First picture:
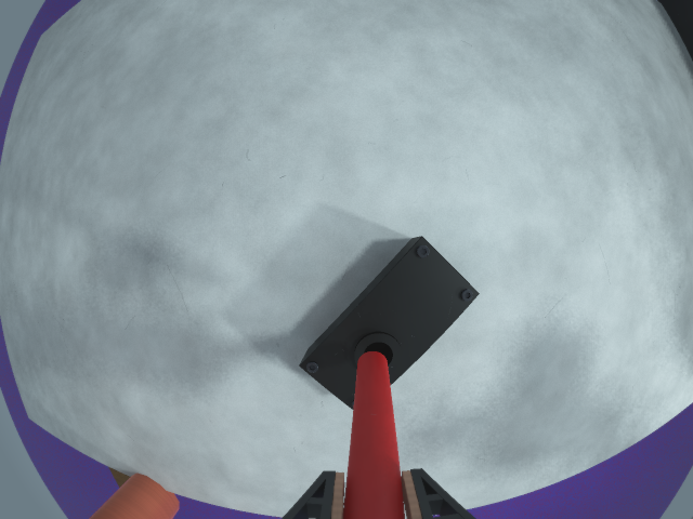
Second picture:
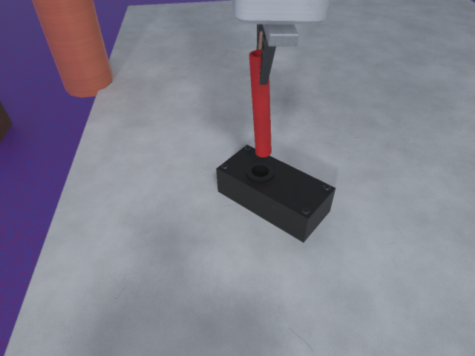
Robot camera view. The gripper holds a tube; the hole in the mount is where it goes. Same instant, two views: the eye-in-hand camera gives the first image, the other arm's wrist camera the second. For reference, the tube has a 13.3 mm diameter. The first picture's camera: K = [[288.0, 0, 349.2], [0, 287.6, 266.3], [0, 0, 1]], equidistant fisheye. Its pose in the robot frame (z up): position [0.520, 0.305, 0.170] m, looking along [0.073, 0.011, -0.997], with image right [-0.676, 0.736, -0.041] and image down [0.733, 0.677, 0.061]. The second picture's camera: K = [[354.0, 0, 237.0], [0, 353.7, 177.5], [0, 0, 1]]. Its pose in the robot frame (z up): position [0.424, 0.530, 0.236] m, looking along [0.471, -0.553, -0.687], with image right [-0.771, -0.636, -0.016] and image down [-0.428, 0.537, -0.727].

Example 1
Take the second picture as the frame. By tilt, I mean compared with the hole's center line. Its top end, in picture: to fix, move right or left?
right

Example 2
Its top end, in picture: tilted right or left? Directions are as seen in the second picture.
left

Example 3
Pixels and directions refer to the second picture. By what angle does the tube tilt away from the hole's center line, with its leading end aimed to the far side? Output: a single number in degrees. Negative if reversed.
-0.8

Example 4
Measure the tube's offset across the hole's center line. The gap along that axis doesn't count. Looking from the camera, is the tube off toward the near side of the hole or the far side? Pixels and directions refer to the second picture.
Far side

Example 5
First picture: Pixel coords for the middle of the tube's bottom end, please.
(372, 364)

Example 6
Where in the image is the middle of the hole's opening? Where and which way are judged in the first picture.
(378, 355)

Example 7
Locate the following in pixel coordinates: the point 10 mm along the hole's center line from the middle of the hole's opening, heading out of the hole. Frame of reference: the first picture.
(379, 363)

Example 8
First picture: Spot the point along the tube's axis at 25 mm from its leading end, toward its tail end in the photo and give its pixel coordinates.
(373, 394)

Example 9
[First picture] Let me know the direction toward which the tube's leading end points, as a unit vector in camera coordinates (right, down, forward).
[0.06, -0.13, 0.99]

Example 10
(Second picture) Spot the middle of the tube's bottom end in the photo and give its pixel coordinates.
(263, 152)

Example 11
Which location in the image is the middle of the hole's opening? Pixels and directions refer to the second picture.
(260, 170)

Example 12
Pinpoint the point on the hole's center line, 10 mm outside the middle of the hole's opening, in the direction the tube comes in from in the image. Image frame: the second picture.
(260, 162)

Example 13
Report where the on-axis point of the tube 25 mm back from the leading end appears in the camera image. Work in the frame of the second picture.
(262, 126)

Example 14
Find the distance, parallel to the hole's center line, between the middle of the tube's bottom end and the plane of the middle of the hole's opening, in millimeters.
17.7 mm

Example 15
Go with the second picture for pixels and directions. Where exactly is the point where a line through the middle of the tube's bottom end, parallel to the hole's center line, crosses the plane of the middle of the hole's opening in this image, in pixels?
(262, 168)

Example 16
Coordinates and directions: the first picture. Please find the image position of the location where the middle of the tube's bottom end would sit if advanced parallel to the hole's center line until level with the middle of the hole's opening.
(371, 351)

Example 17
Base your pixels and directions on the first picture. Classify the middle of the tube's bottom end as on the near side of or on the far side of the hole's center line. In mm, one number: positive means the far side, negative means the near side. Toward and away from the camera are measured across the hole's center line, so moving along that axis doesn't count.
-3.1
